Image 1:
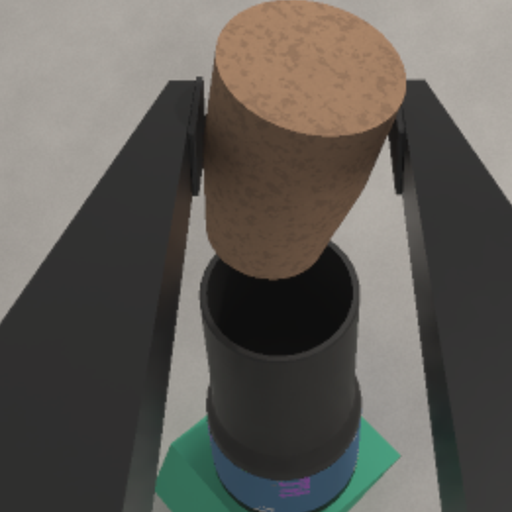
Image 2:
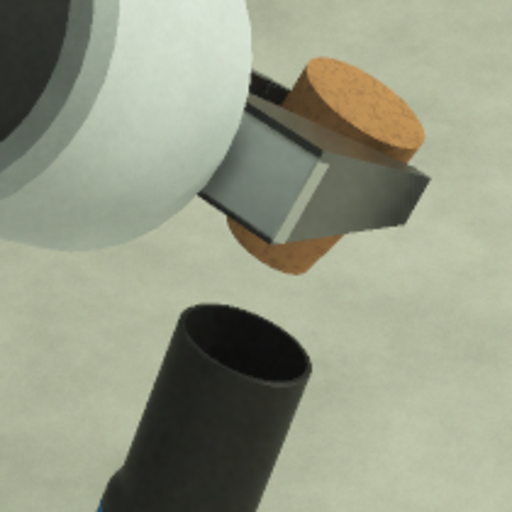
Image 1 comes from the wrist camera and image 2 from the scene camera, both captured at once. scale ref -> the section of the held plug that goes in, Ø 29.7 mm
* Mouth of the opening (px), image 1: (279, 290)
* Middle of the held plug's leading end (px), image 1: (265, 230)
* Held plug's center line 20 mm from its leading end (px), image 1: (285, 159)
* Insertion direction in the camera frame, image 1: [0.00, 0.63, 0.77]
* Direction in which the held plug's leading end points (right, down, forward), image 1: [-0.20, 0.68, 0.71]
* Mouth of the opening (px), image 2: (245, 342)
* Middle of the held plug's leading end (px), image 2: (268, 241)
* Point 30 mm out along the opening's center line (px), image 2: (287, 236)
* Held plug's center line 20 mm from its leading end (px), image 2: (312, 177)
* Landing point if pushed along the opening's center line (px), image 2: (229, 341)
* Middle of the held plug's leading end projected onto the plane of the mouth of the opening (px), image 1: (269, 307)

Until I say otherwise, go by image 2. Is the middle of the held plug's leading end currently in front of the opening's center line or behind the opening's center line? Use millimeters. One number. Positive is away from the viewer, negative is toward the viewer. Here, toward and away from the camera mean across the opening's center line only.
-3

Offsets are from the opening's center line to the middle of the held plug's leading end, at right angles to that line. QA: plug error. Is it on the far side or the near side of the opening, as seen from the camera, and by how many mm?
Near side, 3 mm

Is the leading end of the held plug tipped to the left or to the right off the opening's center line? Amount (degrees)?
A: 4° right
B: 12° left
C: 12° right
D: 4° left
B

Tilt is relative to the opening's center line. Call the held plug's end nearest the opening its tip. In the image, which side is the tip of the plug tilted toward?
Left

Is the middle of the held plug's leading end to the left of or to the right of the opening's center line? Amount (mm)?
4 mm left

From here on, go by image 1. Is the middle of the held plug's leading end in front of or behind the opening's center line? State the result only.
In front

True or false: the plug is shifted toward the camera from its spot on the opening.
True
